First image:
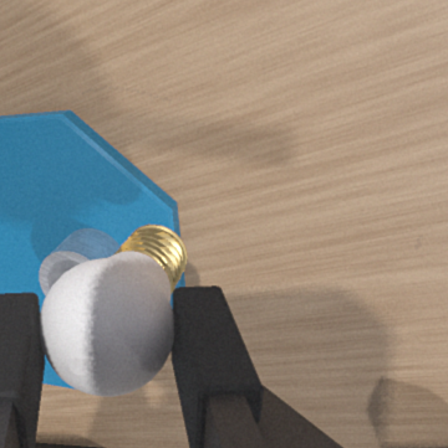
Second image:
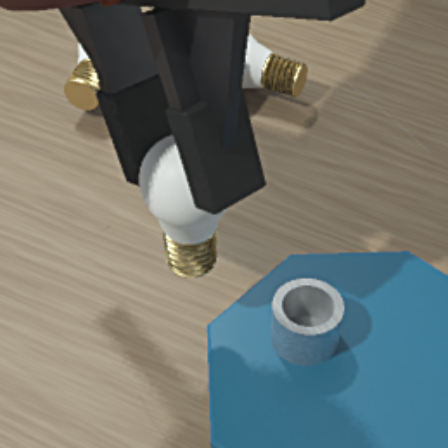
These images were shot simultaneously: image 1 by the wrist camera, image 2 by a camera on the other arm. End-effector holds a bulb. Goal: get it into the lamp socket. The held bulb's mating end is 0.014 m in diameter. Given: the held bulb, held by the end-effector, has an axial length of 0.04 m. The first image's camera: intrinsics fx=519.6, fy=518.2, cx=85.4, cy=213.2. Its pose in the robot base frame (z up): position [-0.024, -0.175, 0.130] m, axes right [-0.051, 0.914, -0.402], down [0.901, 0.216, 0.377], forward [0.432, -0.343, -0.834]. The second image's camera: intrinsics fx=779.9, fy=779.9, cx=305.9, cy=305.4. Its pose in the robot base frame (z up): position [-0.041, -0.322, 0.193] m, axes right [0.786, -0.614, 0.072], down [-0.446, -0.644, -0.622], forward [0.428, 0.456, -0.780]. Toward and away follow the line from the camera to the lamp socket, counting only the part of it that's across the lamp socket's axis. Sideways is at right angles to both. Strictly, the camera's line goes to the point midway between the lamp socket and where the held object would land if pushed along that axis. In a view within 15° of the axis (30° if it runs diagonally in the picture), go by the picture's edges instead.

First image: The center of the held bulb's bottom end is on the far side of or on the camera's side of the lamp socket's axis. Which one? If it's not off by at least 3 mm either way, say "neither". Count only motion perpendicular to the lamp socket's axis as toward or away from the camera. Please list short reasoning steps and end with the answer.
The first image: leading end at (157, 252), lamp socket at (72, 284)
The second image: leading end at (191, 259), lamp socket at (308, 305)
Let g be the gap along the axis, d the offset away from the first image's camera, and s the offset to the right in the first image
s ≈ 11.3 mm
In the first image it looks -17.3 mm out along the axis: 0.64 g + 0.76 d - 0.05 s = -17.3
In the second image it looks -32.9 mm across the axis (right is positive): 0.96 d - 0.27 s = -32.9
Solving: g = 10.8 mm, d = -31.1 mm
So: camera's side
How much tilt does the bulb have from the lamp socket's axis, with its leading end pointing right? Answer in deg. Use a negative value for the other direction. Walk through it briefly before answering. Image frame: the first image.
Leading end at (157, 252)
30 mm back along its center line: (103, 329)
If it were straight, that would be at (106, 330)
The difference has a component of 2.4 px left
At about 5.99 px/mm, that's 2.4 / 5.99 = 0.4 mm
Its back end leans asin(0.4 / 30) = 1° that way, so its leading end points right
So: 1
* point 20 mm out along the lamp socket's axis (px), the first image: (36, 326)
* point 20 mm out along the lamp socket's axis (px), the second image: (314, 257)
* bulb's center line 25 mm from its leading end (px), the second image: (188, 193)
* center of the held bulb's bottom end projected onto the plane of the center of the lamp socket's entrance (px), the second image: (193, 285)
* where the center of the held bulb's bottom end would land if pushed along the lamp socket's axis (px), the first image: (170, 232)
